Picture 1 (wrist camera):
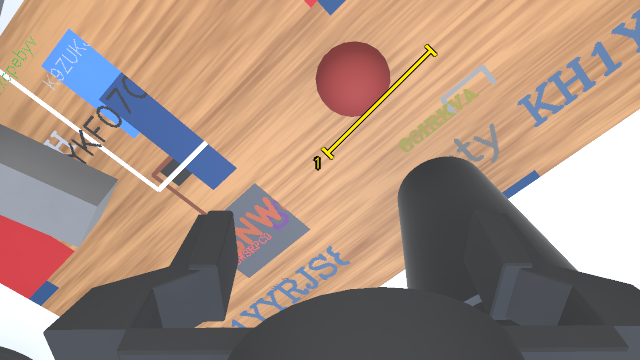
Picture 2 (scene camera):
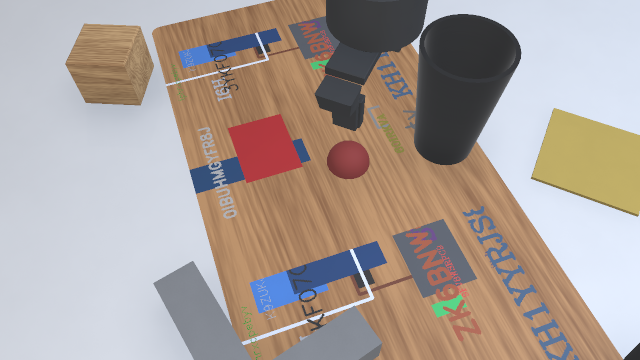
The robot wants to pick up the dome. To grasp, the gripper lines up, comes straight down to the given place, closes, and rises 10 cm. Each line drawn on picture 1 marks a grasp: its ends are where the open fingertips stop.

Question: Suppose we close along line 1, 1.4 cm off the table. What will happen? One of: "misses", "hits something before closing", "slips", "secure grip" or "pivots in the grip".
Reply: slips
